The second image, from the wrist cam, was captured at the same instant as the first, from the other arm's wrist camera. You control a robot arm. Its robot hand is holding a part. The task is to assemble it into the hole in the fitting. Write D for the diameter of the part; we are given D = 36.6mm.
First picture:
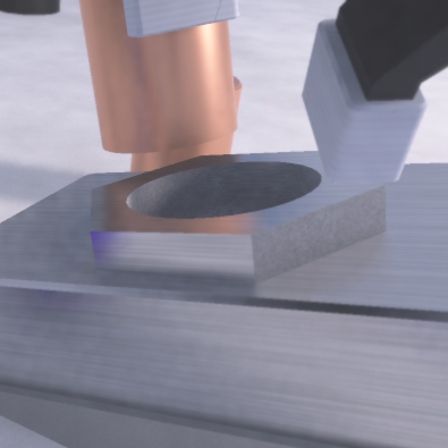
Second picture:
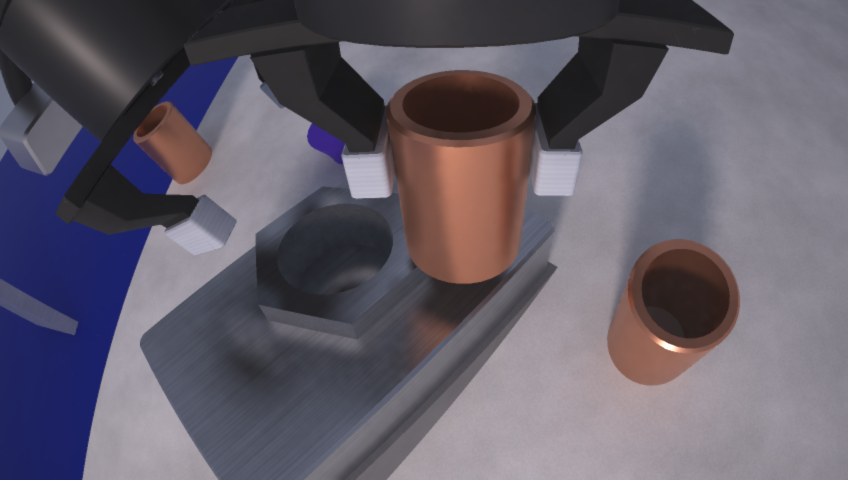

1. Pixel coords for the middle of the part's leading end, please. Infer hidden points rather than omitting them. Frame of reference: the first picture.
(168, 135)

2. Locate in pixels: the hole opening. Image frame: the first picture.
(220, 187)

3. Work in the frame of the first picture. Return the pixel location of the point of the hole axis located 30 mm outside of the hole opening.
(205, 43)

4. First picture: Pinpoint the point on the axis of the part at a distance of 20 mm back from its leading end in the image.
(159, 60)

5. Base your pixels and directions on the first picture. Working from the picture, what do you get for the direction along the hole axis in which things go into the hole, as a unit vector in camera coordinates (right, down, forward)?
[0.18, 0.92, 0.35]

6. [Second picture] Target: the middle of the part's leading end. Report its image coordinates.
(463, 237)

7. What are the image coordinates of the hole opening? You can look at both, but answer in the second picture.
(333, 245)

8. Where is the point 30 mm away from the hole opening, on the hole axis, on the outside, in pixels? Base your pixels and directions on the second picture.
(311, 177)

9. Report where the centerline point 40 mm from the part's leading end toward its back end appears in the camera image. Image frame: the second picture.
(461, 132)

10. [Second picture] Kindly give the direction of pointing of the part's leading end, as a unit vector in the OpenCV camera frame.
[0.06, 0.65, 0.75]

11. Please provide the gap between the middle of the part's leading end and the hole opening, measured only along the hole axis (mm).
4.4 mm

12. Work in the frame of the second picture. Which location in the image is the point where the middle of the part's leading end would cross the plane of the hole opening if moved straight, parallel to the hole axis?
(463, 246)

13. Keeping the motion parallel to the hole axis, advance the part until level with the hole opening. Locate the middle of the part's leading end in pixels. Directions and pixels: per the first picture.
(170, 151)

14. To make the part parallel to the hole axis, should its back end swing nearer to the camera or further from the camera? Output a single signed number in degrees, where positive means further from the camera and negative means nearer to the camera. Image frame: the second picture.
0

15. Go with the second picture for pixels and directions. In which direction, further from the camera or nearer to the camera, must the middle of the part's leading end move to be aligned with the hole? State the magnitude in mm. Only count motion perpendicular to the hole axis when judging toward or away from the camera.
Further, 11.1 mm

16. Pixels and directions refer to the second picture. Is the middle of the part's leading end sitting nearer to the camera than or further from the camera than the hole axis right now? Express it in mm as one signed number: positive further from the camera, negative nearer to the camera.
-11.1

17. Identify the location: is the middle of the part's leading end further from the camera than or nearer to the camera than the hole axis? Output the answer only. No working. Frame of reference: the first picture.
Further
